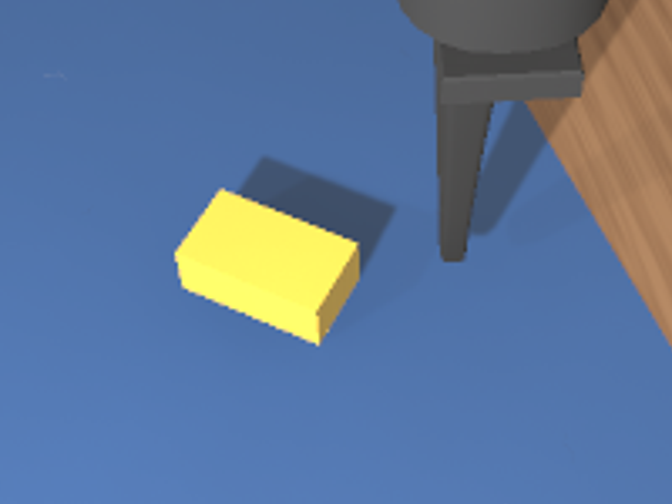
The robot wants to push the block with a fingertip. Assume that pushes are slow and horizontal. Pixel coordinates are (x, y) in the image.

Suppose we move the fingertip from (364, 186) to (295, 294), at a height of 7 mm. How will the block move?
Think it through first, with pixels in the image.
In the image, it goes mostly down.
The center of mass is at (269, 265).
The push's line passes right of the center of mass.
Pushing down, right of the center of mass, turns it clockwise.
Answer: It slides, and turns clockwise by about 45° (seen from above).
